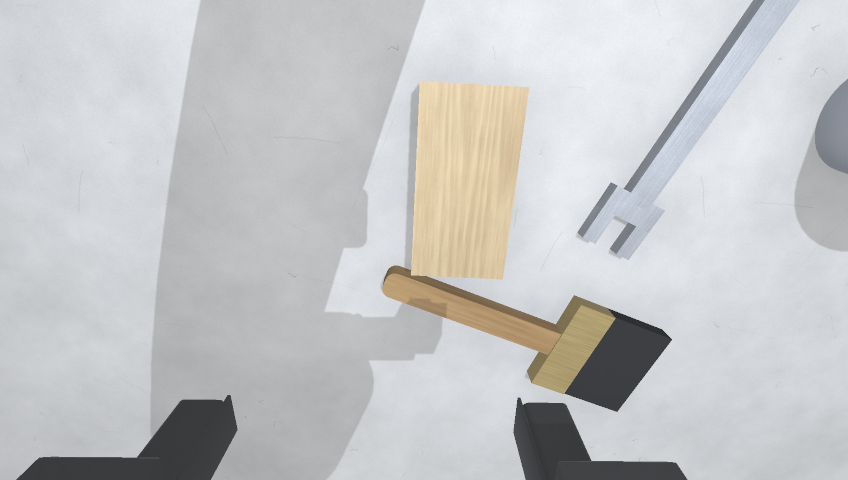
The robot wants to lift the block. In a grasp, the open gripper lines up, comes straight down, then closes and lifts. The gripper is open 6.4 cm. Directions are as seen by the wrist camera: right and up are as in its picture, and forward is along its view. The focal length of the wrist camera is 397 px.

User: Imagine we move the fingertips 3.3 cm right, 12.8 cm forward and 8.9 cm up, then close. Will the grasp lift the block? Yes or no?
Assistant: Yes

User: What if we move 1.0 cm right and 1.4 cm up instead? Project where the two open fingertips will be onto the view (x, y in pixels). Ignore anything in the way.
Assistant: [280, 349] and [560, 352]

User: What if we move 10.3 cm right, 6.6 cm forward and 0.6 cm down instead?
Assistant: [576, 355] and [738, 357]
